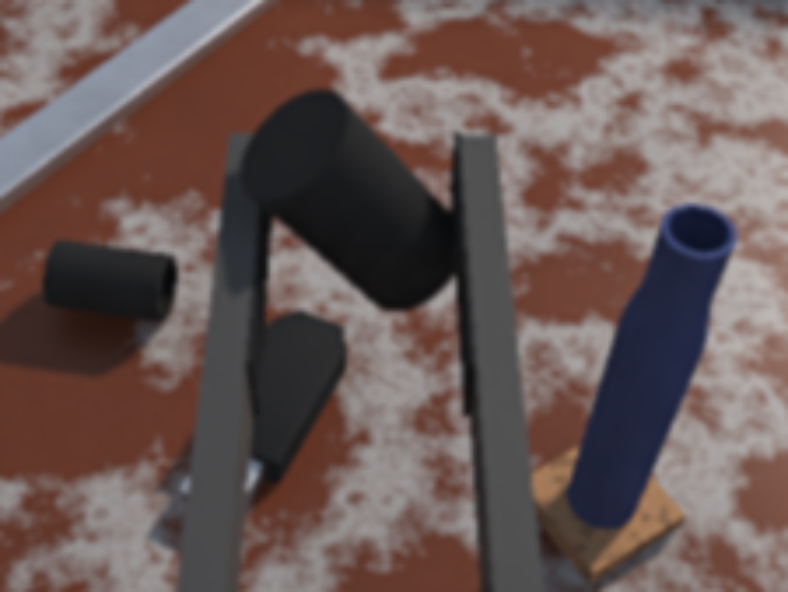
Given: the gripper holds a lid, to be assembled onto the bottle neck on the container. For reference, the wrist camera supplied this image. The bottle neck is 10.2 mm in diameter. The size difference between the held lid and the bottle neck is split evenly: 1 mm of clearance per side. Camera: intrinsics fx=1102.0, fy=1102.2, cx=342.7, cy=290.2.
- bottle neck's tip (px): [699, 229]
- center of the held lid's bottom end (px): [414, 261]
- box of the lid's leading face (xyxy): [365, 211, 466, 313]
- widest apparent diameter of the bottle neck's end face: 78 px
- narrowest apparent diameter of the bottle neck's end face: 54 px
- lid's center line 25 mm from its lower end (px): [295, 146]
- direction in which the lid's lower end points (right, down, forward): [0.57, 0.49, 0.66]
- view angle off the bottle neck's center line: 45°
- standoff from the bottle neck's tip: 7.1 mm
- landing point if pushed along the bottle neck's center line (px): [412, 296]
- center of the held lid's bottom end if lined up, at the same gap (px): [712, 193]

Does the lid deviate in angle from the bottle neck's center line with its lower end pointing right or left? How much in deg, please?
right, 32°

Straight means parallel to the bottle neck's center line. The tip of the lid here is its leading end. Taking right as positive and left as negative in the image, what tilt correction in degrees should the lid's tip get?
-32°

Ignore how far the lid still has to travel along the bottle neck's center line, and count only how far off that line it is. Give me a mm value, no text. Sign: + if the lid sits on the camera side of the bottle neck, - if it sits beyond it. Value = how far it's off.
22.0

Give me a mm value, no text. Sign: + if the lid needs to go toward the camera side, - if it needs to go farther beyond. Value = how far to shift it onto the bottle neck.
-22.0

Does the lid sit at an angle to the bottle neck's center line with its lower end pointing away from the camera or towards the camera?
away

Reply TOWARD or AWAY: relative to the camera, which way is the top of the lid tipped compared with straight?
TOWARD
